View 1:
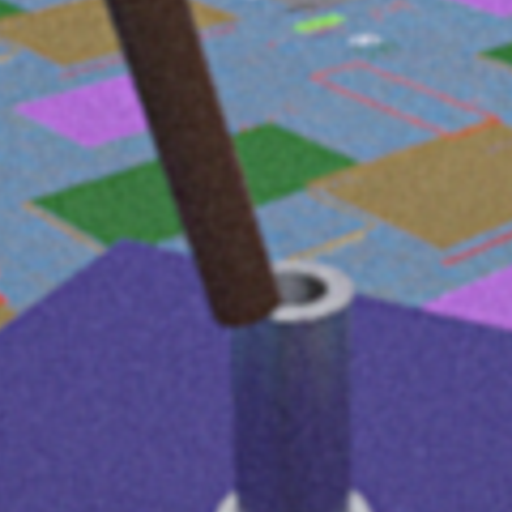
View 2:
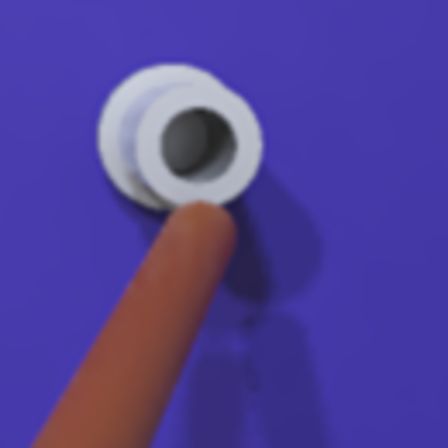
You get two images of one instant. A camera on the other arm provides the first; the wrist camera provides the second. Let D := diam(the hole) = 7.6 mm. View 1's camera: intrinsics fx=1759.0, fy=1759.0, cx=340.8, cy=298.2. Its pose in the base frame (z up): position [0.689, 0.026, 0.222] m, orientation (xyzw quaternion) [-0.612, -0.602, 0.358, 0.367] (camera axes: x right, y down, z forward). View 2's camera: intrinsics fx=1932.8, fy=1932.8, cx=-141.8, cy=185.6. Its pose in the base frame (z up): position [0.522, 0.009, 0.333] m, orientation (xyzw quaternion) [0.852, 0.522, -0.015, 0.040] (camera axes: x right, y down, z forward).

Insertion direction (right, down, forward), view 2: [0.07, -0.05, 1.00]
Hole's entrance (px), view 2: (198, 145)
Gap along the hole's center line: 2.2 mm
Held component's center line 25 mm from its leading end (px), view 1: (168, 66)
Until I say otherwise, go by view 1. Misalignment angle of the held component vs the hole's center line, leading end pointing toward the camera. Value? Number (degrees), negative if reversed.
-1
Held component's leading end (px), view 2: (200, 235)
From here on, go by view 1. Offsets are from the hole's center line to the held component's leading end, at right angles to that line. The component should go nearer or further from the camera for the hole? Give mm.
Further, 7.7 mm.
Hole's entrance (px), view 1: (290, 289)
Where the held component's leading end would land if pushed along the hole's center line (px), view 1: (248, 328)
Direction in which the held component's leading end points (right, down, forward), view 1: [0.25, 0.84, 0.49]
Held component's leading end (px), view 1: (247, 307)
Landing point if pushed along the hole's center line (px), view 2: (198, 233)
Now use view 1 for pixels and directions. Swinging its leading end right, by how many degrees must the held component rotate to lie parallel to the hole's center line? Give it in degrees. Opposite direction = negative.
-15
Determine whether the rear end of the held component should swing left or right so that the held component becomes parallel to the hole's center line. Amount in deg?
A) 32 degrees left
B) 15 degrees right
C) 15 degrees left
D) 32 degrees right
B
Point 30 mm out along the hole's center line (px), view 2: (237, 157)
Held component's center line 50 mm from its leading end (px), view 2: (125, 383)
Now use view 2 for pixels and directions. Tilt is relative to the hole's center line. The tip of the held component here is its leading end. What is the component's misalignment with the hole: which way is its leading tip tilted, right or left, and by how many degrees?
Right, 12 degrees
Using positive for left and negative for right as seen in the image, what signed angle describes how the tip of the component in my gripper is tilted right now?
-12°
